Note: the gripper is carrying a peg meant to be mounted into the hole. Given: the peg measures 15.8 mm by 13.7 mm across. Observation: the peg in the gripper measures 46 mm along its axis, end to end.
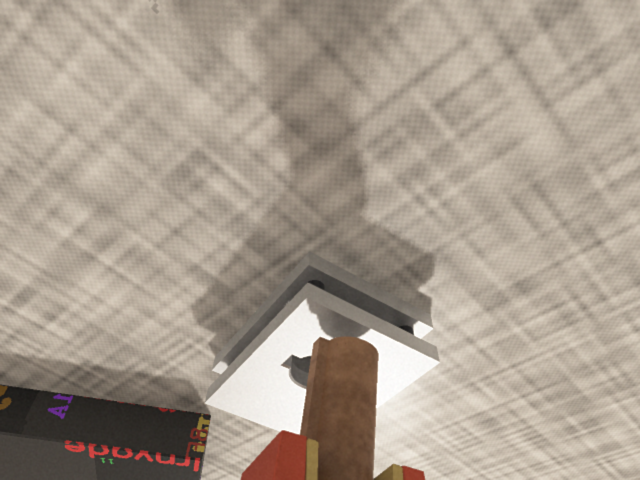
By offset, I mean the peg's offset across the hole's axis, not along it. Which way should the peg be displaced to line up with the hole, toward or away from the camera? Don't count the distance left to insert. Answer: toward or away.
away
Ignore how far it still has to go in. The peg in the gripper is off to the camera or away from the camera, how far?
To the camera, 15 mm.
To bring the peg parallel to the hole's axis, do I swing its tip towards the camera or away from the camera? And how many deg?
Away, 6°
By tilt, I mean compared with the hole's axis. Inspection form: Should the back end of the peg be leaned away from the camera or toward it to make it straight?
The back end should be leaned 6° toward the camera.
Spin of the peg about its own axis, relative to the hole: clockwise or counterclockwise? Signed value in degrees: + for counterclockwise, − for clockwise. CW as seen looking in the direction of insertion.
7
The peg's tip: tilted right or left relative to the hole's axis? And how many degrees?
Right, 6°
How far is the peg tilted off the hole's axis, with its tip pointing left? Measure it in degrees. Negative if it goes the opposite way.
-6
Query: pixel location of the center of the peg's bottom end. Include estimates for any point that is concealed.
[350, 352]
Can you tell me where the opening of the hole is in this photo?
[318, 373]
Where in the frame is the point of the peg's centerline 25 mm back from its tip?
[340, 458]
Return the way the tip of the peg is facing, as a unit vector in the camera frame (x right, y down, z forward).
[0.13, -0.71, 0.69]
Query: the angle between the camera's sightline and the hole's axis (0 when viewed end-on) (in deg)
54°
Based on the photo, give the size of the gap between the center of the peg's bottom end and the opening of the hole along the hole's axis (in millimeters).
5 mm
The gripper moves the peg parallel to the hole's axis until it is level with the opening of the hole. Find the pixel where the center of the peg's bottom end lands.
[349, 337]
